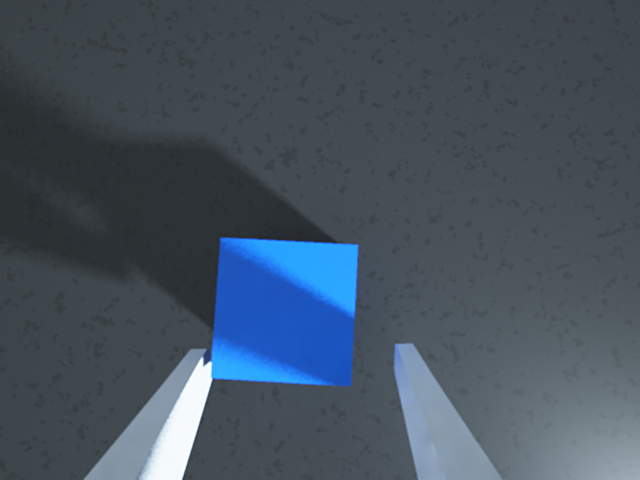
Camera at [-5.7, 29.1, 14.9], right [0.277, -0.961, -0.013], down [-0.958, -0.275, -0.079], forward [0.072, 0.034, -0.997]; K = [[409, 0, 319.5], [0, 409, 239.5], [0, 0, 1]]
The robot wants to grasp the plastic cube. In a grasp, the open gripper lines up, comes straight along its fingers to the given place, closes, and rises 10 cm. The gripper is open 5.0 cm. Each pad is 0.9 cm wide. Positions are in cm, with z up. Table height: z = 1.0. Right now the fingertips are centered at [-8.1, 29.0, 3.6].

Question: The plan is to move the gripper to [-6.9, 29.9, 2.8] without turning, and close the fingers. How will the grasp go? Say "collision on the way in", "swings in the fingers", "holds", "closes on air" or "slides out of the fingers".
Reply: holds
